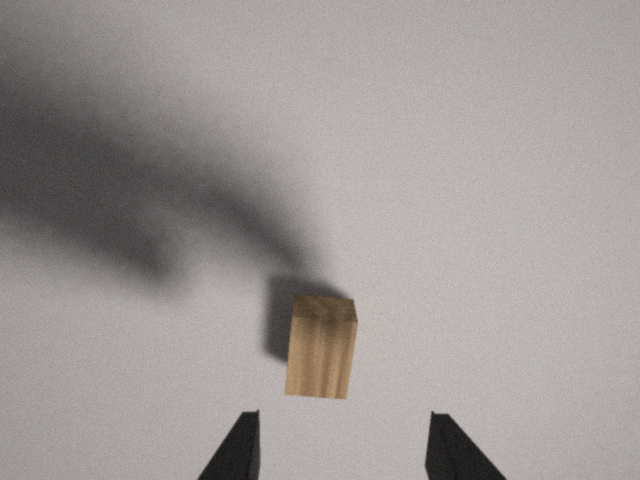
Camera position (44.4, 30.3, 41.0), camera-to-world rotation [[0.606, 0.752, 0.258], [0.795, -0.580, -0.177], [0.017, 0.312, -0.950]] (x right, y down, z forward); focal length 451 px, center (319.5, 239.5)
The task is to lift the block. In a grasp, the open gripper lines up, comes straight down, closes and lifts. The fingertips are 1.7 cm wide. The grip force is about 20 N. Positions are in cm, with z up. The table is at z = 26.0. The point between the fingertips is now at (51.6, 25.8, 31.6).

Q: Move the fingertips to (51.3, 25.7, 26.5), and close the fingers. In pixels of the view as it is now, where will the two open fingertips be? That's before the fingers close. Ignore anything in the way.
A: (268, 330) and (386, 332)

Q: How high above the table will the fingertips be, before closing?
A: 0.5 cm

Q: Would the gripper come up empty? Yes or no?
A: No
